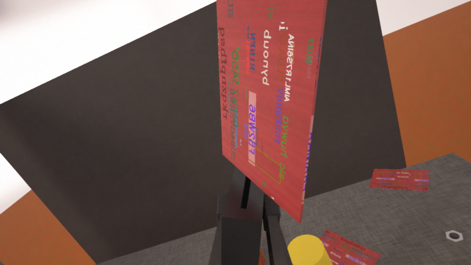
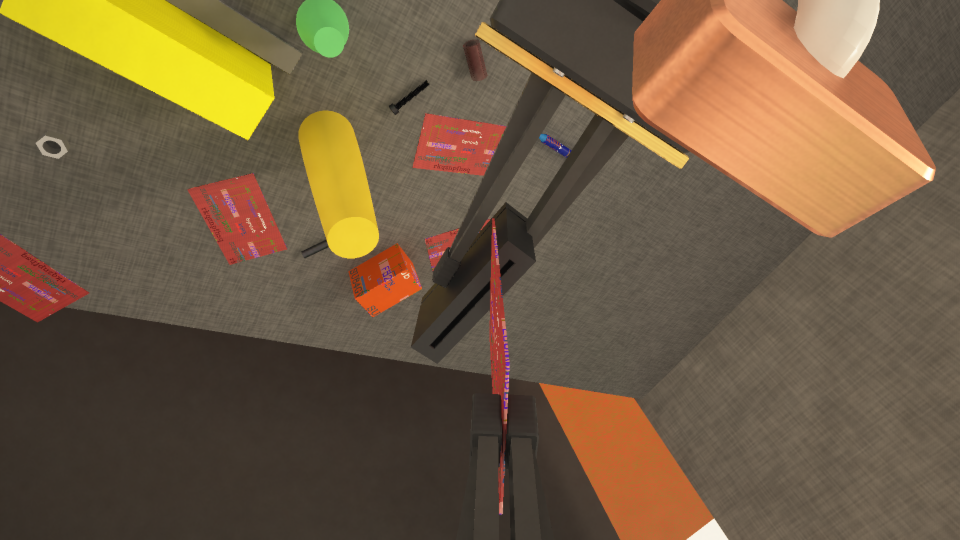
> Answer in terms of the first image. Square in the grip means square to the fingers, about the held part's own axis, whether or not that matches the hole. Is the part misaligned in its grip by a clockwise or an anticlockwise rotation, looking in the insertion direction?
Anticlockwise
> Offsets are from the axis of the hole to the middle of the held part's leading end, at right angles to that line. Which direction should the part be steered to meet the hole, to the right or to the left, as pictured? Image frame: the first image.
It should be steered to the left.
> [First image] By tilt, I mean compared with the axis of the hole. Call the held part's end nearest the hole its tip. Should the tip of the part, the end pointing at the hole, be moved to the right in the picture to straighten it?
No
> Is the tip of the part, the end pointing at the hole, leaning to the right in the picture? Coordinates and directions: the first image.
Yes
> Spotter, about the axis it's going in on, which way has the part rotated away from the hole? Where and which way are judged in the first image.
Counterclockwise
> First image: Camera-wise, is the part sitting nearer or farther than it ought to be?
nearer
